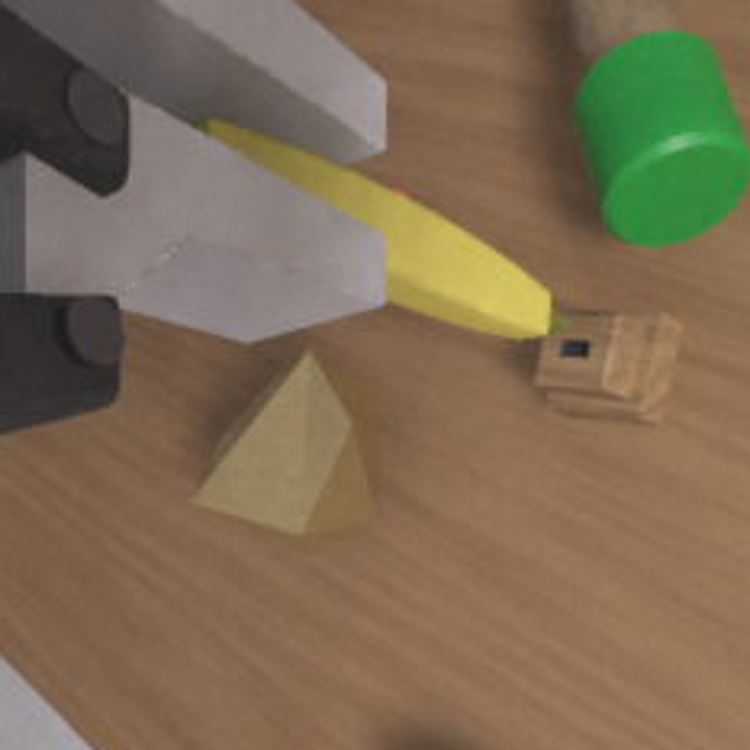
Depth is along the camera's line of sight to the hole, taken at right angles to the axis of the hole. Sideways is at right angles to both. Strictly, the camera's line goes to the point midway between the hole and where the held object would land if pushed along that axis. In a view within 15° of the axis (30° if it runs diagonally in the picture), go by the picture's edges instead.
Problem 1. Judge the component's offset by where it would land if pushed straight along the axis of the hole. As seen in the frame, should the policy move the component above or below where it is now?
Below
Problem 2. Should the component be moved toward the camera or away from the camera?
away from the camera
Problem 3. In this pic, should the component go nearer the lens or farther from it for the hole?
Farther
